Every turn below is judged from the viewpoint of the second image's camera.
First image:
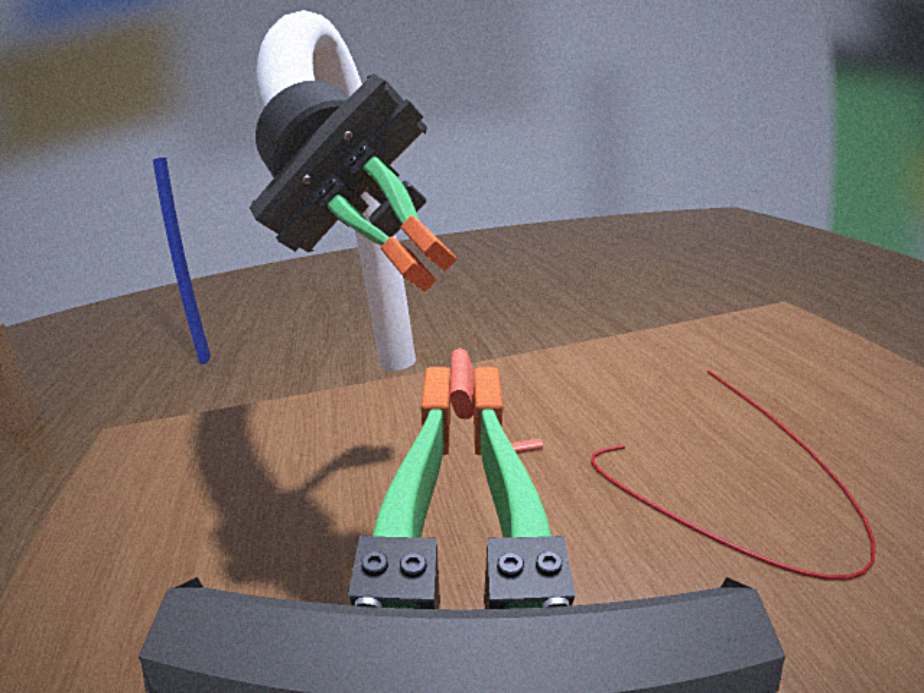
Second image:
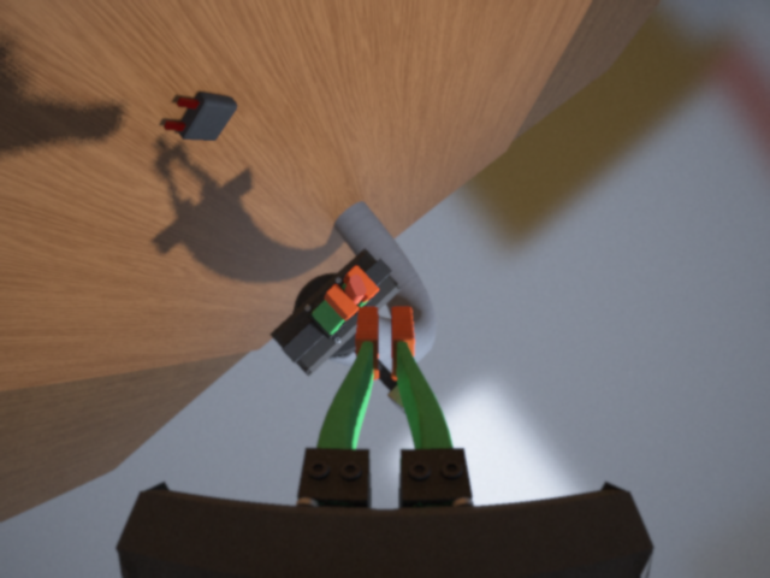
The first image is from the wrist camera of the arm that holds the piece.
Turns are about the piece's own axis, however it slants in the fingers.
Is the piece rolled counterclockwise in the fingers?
no
